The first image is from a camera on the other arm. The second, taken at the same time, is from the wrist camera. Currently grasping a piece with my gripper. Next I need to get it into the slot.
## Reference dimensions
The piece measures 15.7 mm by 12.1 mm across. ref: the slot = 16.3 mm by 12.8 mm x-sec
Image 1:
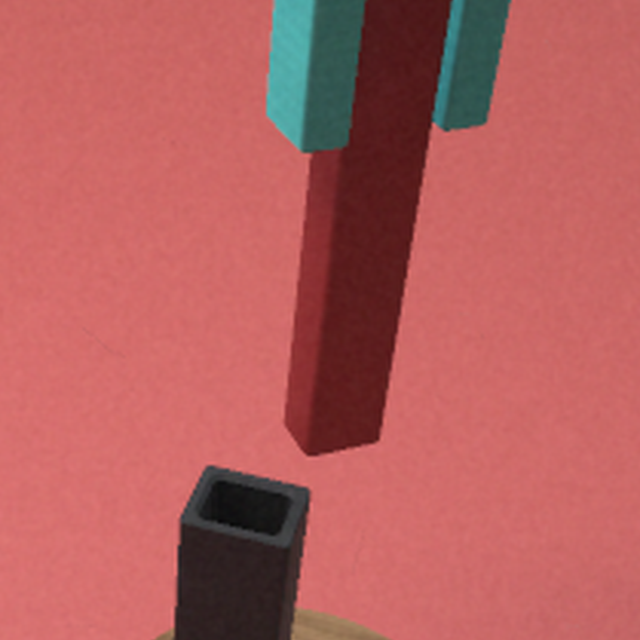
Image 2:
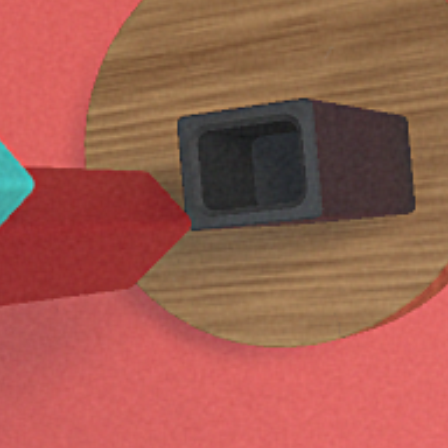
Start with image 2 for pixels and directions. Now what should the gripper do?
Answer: Roll the piece 37.7° clockwise, as seen from its back end. Move the piece 1.0 cm up in the image and 1.2 cm toward the camera. Then push it straight in.
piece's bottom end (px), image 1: [330, 433]
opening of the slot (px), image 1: [246, 503]
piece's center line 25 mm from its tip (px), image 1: [345, 322]
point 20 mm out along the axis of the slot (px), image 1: [254, 422]
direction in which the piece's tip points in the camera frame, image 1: [0.00, 0.74, 0.67]
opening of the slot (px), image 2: [246, 165]
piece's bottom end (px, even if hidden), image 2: [136, 230]
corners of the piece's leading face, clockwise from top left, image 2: [145, 173], [190, 223], [127, 286], [84, 236]
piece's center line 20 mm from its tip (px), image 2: [79, 233]
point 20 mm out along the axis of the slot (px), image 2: [198, 163]
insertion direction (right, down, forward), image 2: [0.56, -0.05, 0.83]
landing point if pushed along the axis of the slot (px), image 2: [173, 228]
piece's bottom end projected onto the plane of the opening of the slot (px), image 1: [322, 491]
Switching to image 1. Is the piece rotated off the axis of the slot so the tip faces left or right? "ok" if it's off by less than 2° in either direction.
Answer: ok
